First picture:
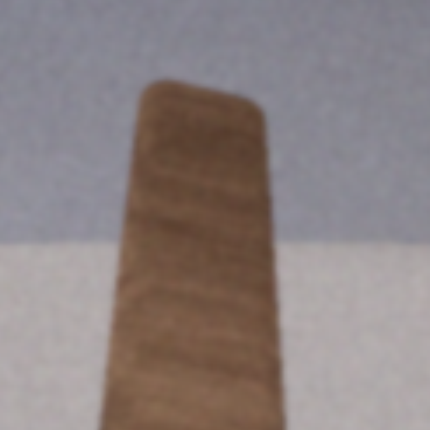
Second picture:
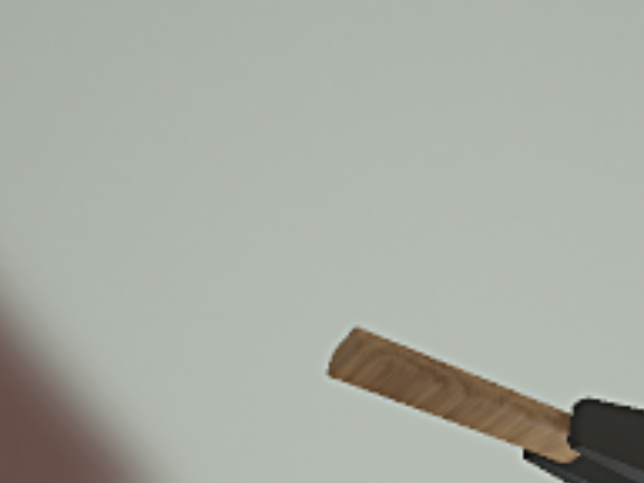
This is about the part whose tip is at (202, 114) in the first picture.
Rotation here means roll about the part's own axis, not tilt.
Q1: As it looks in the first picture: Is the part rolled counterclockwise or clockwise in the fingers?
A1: clockwise
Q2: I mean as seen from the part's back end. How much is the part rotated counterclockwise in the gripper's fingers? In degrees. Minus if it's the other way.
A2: -16
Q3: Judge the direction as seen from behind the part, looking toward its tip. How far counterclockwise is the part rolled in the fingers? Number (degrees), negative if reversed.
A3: -16
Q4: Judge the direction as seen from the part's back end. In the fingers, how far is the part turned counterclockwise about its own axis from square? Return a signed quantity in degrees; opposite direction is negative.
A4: -16
